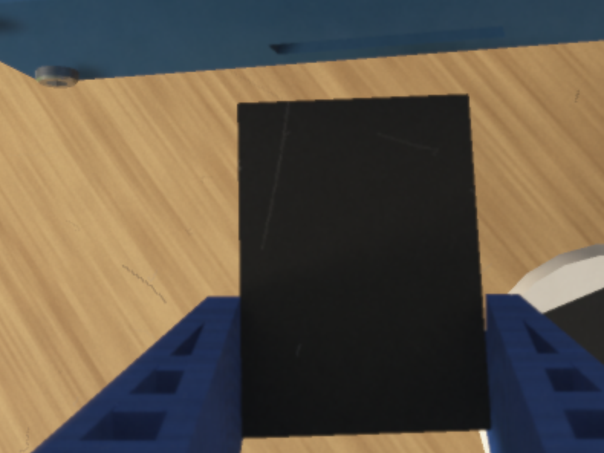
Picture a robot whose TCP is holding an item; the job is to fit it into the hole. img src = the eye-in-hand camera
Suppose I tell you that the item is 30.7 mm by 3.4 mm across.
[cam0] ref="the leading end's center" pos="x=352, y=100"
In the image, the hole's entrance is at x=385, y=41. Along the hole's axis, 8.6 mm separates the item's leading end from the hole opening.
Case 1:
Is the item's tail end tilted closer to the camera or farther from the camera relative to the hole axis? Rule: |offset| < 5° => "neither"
neither
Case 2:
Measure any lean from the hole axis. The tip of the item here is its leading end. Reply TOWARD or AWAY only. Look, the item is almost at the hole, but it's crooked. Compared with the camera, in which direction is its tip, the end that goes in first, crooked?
TOWARD
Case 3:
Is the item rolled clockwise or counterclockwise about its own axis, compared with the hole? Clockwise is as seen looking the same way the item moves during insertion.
Clockwise
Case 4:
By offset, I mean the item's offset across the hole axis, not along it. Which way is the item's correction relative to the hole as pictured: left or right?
Right
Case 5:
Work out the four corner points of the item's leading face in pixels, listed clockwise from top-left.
x=237, y=102, x=468, y=93, x=466, y=98, x=240, y=107
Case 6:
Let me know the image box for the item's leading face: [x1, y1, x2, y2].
[237, 93, 468, 107]
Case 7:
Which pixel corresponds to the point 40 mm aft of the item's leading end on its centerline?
x=365, y=414
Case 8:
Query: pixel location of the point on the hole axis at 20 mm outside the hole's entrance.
x=388, y=186
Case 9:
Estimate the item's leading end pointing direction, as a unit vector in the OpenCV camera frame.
[-0.03, -0.97, 0.24]
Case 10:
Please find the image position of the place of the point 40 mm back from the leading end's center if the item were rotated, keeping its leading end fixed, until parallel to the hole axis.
x=356, y=415
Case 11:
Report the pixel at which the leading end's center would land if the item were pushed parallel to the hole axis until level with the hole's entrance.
x=352, y=39
